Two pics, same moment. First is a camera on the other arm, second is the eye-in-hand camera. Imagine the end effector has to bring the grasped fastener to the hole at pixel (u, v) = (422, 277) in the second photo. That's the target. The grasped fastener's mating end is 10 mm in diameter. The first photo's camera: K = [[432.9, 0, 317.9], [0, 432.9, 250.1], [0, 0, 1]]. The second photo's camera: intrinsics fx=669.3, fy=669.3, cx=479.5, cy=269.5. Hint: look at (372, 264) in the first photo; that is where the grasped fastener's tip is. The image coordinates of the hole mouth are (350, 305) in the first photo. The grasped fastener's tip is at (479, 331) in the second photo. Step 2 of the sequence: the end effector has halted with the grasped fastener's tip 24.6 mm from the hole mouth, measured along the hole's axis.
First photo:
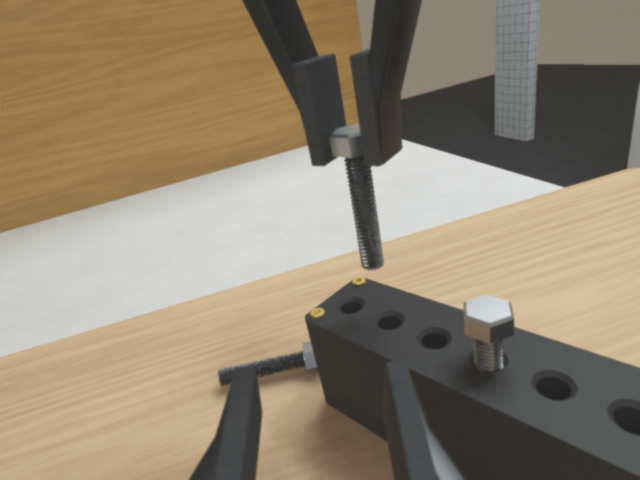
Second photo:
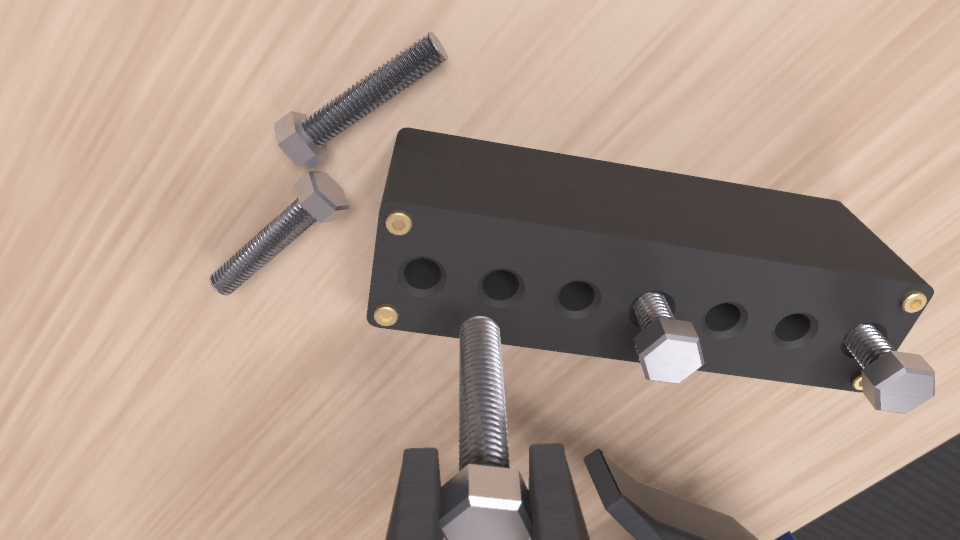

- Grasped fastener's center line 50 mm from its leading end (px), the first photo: (355, 148)
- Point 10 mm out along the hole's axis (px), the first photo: (347, 287)
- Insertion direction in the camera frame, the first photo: [0.19, 0.87, 0.46]
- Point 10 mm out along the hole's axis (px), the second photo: (420, 297)
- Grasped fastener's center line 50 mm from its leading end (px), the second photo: (485, 498)
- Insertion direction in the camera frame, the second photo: [-0.02, -0.53, 0.85]
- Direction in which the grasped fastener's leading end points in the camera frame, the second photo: [-0.02, -0.53, 0.85]
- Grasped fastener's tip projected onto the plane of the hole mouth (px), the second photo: (477, 276)
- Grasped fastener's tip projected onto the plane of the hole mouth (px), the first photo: (380, 311)
